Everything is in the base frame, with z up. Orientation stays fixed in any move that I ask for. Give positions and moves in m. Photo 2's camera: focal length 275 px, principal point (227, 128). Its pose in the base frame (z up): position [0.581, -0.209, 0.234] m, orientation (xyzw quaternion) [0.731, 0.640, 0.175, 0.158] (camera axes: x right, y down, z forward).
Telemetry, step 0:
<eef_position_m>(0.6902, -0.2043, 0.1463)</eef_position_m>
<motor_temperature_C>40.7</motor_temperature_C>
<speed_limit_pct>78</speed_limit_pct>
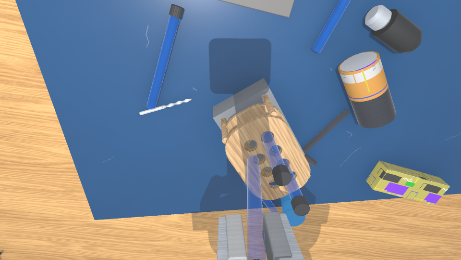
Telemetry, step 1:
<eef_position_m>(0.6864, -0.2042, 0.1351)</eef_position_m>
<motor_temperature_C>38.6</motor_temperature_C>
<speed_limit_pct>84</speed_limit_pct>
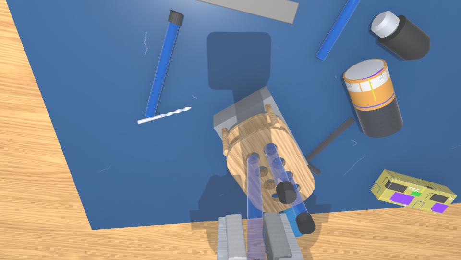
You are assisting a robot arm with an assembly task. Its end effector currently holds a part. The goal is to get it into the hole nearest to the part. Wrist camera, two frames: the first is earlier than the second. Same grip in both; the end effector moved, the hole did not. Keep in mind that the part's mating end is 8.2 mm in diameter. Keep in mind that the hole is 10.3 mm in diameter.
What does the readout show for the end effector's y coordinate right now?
-0.2042 m
